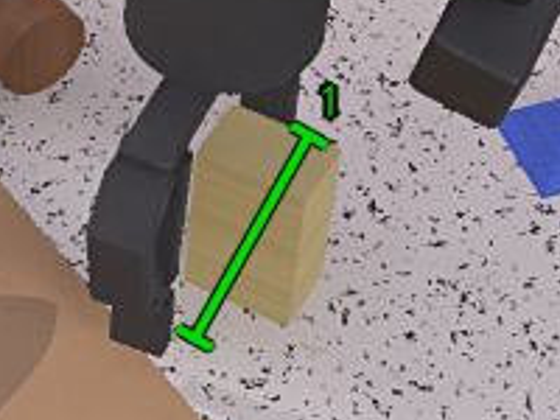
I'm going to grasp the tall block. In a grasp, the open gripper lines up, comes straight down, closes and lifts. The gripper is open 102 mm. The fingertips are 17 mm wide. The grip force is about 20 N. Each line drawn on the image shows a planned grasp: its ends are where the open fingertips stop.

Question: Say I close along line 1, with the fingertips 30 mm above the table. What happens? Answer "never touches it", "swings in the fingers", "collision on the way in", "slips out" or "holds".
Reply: holds
